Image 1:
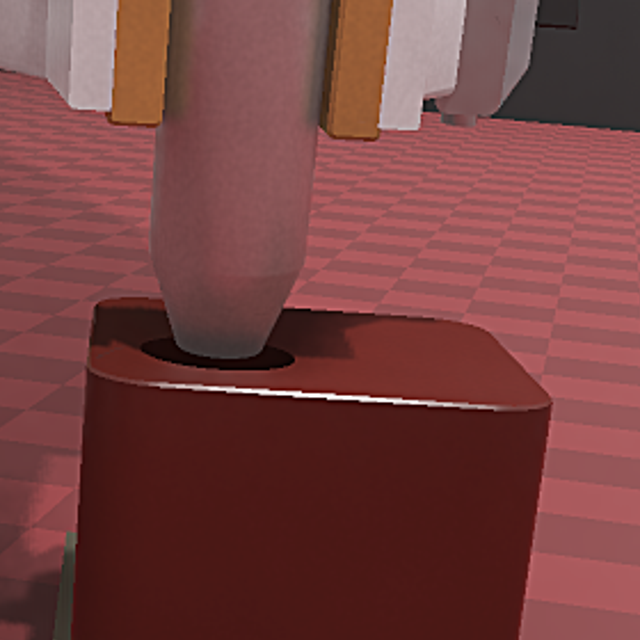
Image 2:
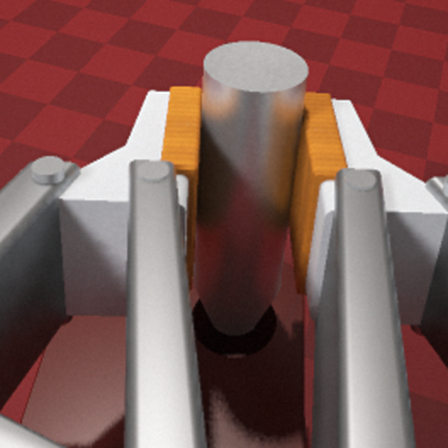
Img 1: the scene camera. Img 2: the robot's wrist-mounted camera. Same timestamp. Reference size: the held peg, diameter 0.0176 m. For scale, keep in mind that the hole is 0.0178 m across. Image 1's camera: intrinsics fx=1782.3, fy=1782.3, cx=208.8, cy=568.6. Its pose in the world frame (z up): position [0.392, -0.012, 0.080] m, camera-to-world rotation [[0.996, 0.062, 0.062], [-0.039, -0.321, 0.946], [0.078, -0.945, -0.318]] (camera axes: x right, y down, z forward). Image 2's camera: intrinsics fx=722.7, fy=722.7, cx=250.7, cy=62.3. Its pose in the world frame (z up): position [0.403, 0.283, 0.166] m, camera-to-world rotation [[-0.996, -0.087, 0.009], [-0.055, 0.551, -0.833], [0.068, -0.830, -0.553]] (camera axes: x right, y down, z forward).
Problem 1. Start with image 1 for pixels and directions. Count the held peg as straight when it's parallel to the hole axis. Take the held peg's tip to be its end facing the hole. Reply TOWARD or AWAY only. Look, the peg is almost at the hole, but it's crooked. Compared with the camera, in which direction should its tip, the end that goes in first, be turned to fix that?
TOWARD
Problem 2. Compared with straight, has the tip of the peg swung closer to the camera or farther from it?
farther
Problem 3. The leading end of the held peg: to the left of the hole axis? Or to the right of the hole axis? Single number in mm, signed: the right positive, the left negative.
0.1
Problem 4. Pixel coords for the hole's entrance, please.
(217, 353)
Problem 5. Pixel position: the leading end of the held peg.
(219, 345)
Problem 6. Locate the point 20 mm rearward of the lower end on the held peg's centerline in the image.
(234, 169)
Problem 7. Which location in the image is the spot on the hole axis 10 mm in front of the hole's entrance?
(224, 265)
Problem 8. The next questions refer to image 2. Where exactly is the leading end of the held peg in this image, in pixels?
(233, 316)
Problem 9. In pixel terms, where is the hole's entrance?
(233, 319)
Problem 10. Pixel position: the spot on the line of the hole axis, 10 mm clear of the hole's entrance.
(236, 287)
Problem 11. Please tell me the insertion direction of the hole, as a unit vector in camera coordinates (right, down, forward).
[-0.07, 0.83, 0.55]
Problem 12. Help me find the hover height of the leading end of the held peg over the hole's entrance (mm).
0.9
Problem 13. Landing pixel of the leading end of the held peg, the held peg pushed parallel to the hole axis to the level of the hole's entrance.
(233, 319)
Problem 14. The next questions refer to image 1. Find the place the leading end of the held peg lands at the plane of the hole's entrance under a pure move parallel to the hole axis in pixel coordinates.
(218, 353)
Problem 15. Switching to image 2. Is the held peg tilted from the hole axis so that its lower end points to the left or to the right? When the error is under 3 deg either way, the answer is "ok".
ok
